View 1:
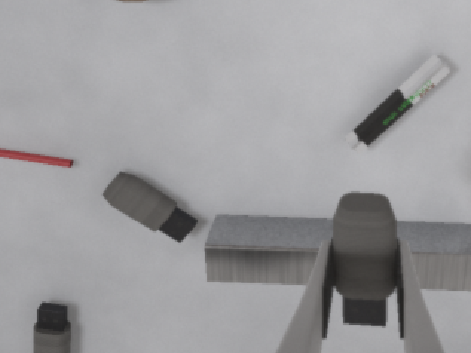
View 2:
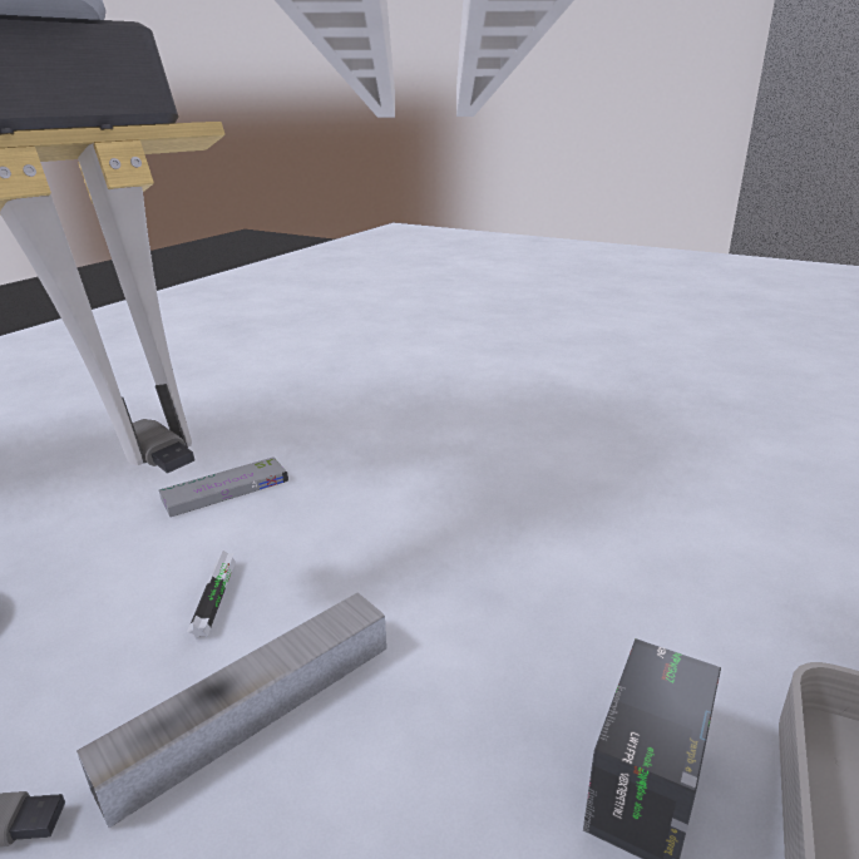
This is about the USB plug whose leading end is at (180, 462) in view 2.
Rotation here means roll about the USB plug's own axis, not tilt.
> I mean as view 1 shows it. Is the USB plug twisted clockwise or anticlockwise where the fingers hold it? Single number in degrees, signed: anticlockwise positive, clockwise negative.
-4
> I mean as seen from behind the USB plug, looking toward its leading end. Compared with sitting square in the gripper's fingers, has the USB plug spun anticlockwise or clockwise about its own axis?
Clockwise
